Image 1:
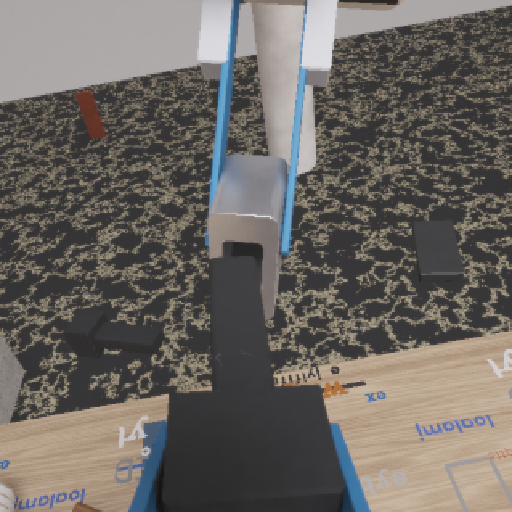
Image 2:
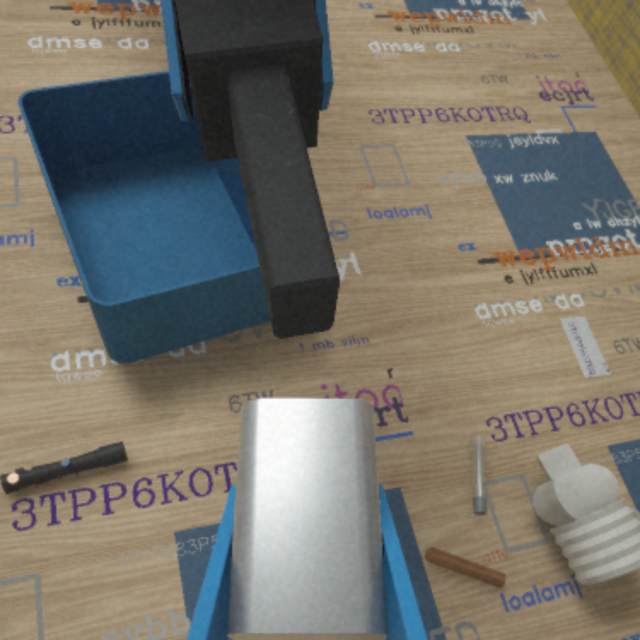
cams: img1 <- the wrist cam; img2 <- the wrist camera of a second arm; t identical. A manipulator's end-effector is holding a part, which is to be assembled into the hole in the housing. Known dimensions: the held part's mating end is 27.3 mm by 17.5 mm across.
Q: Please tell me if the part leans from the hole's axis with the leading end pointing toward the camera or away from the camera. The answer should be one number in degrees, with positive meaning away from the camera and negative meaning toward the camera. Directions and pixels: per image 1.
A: 10
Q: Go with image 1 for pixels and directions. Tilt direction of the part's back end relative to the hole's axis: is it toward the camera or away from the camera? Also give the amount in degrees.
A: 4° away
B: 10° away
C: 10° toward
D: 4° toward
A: C
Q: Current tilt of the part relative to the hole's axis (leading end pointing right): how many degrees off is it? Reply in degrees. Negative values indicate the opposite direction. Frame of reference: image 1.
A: -10
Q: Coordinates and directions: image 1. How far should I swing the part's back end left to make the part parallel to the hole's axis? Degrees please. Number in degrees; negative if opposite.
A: 10
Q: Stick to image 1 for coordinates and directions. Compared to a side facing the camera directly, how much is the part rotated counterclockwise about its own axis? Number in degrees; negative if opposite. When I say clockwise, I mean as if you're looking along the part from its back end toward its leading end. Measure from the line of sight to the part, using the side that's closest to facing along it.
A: -3
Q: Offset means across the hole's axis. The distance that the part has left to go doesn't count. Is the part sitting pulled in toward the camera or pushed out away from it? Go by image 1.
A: Pulled in toward the camera, 17.3 mm.
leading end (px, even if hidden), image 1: (233, 285)
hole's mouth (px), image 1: (242, 267)
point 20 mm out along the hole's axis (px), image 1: (235, 298)
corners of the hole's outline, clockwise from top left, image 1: (221, 240), (263, 244), (261, 291), (223, 288)
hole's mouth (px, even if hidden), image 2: (308, 447)
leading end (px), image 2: (305, 313)
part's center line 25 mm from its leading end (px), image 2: (287, 234)
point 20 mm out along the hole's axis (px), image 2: (308, 382)
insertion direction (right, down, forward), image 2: [0.00, 0.89, -0.45]
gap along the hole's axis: 31.0 mm
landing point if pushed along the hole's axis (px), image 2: (305, 419)
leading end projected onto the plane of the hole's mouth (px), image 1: (244, 236)
